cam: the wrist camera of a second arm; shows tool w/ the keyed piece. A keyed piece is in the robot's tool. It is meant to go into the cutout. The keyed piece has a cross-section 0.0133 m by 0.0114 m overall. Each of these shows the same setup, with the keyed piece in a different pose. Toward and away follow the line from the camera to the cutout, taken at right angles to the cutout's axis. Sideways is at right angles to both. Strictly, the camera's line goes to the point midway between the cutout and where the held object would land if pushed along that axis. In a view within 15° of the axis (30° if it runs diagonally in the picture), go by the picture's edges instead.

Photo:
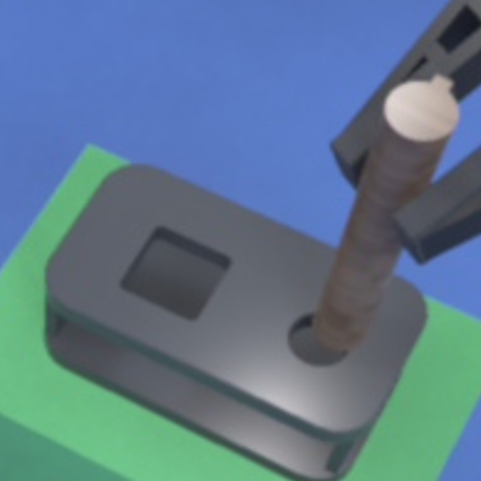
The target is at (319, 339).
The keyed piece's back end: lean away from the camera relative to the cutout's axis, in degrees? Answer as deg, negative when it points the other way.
-2
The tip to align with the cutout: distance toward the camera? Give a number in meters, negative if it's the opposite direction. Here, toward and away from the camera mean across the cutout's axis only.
0.0021
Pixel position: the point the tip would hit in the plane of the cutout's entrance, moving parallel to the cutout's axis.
(336, 336)
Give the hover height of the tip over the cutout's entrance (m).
0.0038 m

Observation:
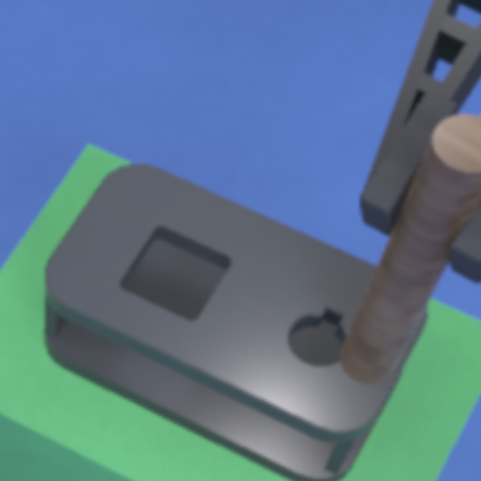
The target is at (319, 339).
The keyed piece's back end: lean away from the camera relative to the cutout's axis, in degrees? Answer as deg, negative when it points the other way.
0
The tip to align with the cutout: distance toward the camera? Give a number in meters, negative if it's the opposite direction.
-0.0016
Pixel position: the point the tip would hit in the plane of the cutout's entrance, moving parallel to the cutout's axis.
(366, 363)
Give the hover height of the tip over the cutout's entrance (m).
0.0014 m

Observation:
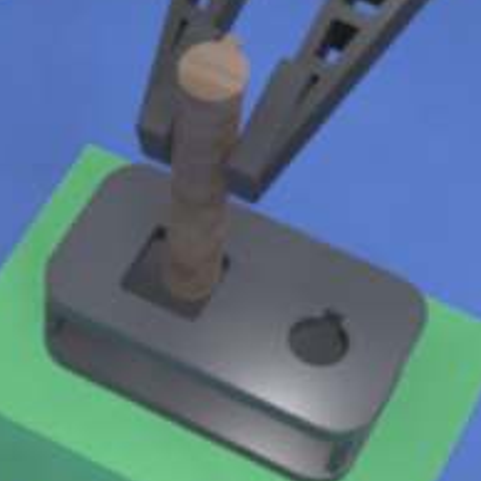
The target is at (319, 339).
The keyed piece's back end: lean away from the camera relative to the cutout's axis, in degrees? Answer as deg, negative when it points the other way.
-6
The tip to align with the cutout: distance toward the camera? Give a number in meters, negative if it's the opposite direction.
0.0066
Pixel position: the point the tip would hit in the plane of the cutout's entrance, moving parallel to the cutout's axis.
(189, 282)
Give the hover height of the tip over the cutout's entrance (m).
0.0024 m

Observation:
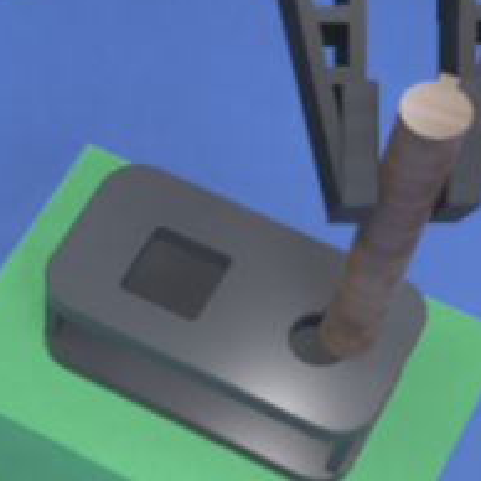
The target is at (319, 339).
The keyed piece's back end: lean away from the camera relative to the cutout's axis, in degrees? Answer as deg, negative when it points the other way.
0
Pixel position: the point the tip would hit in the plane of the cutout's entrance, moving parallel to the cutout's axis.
(345, 342)
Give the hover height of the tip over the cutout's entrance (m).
0.0028 m

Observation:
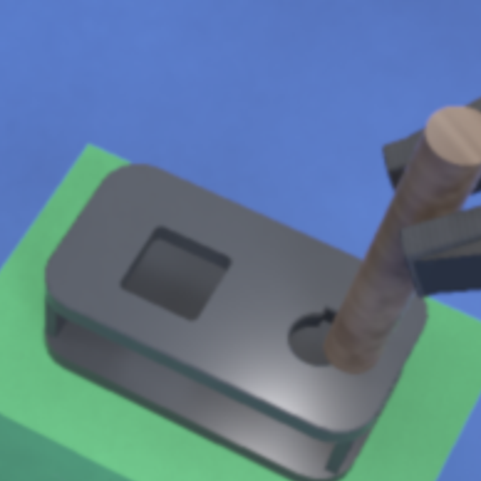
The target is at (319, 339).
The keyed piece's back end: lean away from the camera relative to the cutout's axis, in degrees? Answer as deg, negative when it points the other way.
0
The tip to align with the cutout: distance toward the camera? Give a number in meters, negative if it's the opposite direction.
-0.0013
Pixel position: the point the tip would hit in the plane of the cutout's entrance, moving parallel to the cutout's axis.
(349, 355)
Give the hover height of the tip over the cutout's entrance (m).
0.0024 m

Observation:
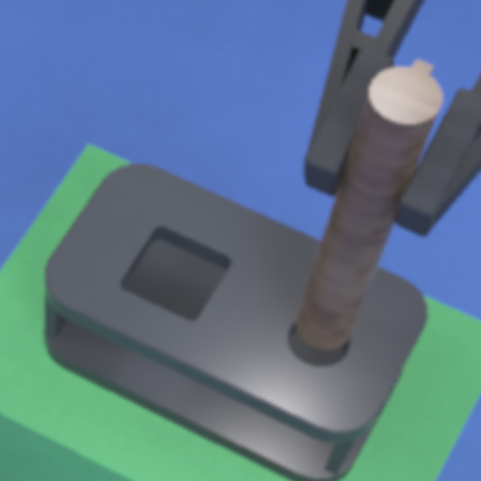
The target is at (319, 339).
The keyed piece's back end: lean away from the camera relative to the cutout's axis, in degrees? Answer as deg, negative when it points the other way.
0
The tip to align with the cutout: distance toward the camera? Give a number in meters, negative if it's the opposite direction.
0.0000
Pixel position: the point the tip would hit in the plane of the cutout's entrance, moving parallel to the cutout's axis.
(319, 339)
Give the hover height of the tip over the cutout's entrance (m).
0.0055 m

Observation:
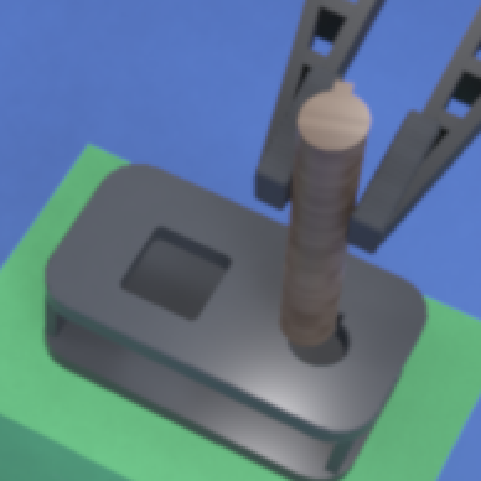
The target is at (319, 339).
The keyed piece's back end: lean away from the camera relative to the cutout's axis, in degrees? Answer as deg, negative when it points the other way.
-6
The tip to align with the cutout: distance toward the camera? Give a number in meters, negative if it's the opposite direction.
0.0027
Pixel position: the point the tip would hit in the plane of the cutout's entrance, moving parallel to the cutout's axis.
(306, 324)
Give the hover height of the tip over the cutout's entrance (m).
0.0009 m

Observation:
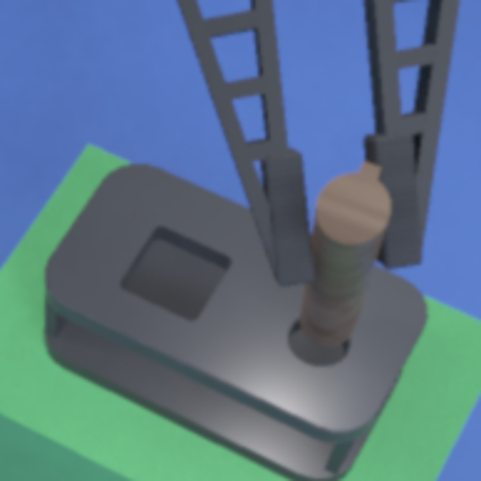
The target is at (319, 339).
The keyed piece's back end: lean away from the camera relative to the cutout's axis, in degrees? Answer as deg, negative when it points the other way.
-20
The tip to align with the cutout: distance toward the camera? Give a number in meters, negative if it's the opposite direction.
0.0022
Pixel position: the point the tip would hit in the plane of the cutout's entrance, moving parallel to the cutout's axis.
(324, 331)
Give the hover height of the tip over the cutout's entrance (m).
0.0048 m
